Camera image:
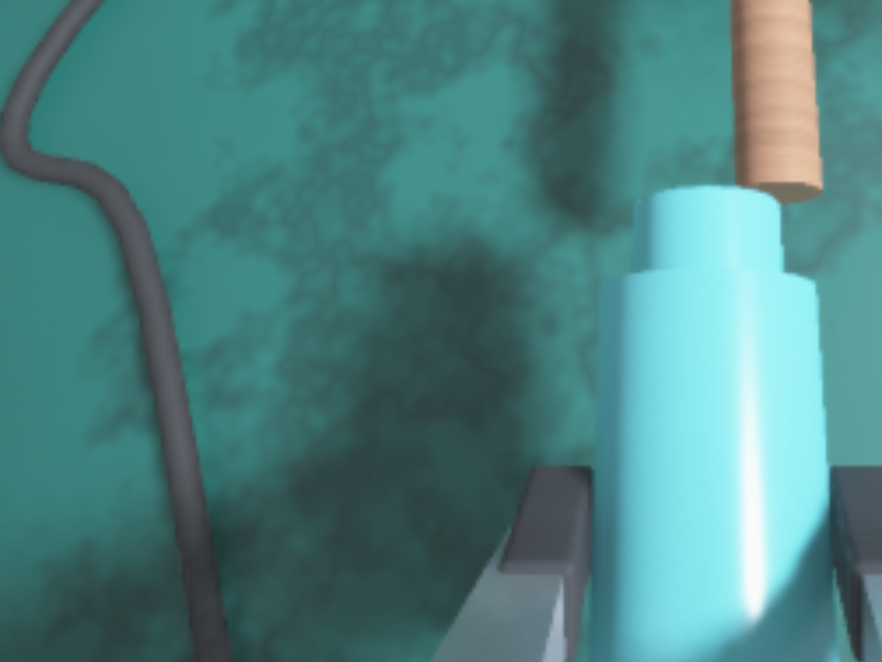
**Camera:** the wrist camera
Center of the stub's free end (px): (778, 193)
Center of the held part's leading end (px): (706, 205)
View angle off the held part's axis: 76°
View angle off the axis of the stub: 75°
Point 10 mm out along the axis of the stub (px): (782, 276)
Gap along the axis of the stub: 4.2 mm
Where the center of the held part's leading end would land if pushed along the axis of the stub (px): (705, 168)

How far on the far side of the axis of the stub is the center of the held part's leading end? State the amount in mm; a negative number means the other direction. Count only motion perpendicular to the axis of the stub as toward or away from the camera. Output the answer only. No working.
-11.3

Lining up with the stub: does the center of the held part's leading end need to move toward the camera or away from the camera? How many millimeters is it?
Away, 11.3 mm

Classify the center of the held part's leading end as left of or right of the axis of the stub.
Left

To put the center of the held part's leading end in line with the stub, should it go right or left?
Right

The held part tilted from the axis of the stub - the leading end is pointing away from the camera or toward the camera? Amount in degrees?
0°

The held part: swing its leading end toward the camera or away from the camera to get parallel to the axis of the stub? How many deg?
0°
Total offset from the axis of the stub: 14.2 mm
